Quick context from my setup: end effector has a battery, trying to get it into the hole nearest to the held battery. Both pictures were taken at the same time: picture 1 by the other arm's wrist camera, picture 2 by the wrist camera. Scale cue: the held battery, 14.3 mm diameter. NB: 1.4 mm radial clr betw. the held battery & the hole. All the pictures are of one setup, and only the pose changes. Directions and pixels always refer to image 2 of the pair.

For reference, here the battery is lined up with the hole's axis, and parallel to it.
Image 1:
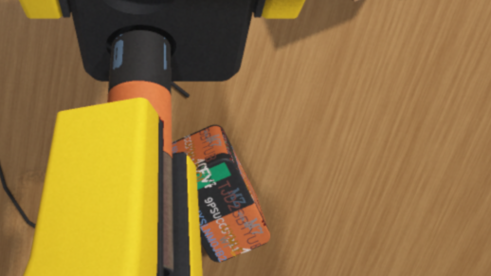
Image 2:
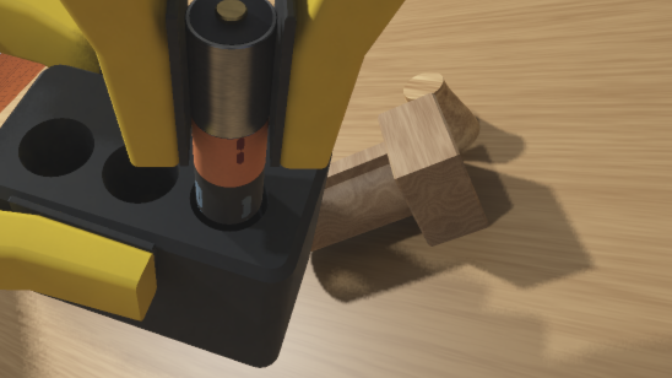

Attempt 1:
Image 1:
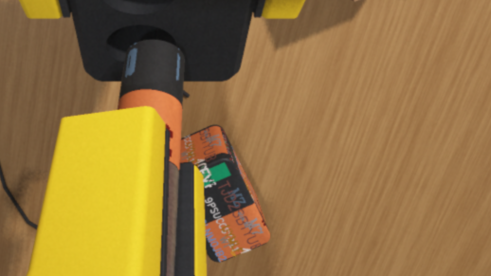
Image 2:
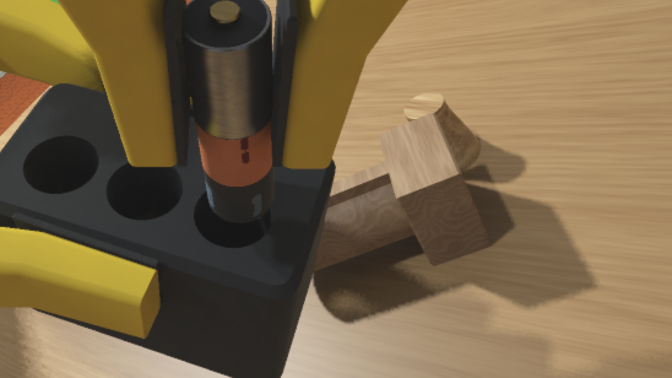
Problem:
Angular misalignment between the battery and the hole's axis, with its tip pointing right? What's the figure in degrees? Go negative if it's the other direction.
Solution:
4
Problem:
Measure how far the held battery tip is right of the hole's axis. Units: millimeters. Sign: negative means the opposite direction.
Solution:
2
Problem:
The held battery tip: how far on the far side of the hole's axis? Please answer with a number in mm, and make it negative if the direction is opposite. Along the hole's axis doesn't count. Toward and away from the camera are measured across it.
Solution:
3
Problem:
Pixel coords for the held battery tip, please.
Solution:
(241, 195)
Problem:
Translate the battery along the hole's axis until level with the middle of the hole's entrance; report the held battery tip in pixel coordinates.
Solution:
(240, 202)

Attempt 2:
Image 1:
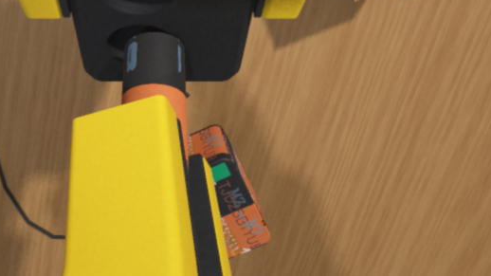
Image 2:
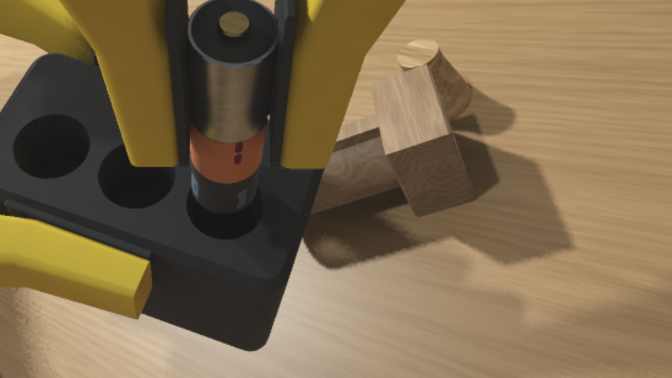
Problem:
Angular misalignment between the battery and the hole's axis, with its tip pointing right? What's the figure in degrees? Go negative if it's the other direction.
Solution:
0
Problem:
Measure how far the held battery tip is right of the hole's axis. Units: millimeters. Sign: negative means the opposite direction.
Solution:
-1
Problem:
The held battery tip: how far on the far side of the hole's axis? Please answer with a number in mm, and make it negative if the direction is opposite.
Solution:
4
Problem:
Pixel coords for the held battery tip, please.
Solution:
(224, 185)
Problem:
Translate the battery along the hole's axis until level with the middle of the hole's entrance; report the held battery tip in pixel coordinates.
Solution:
(224, 188)
